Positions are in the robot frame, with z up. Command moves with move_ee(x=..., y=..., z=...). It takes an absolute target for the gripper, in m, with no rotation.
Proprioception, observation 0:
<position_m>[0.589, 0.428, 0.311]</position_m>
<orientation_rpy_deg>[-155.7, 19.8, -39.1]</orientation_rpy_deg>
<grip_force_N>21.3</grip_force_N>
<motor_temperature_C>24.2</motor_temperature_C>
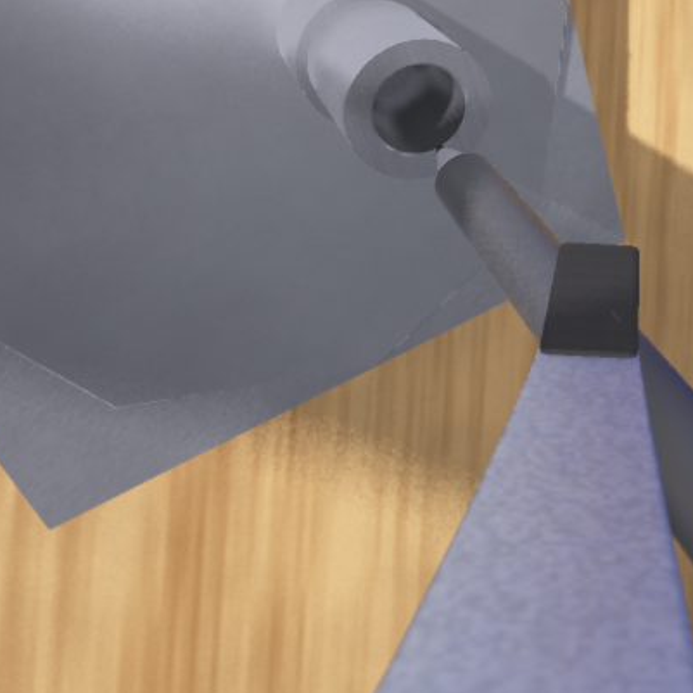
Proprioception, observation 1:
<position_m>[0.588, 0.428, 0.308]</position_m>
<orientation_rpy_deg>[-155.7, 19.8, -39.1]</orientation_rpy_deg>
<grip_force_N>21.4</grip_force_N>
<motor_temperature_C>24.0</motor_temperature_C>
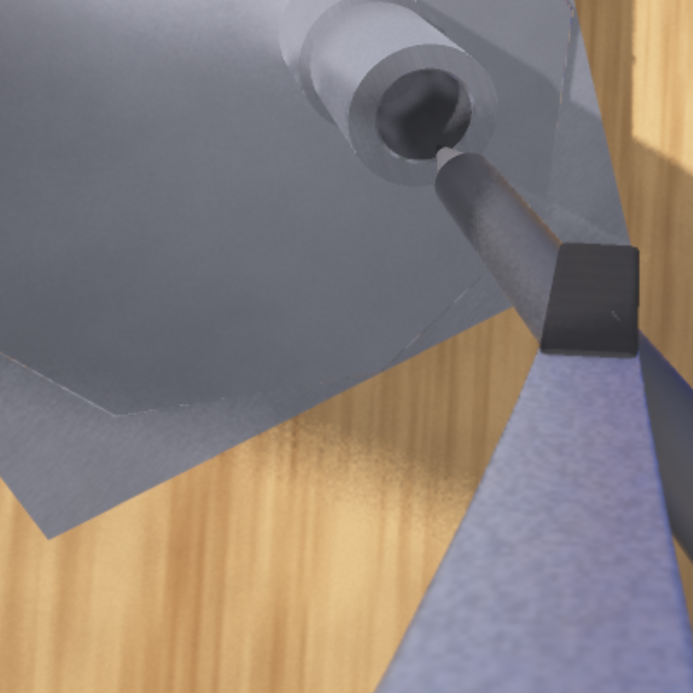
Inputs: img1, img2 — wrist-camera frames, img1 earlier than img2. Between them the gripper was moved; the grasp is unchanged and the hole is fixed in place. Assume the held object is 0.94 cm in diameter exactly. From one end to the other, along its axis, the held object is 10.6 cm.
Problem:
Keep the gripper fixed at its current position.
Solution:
move_ee(x=0.588, y=0.428, z=0.308)
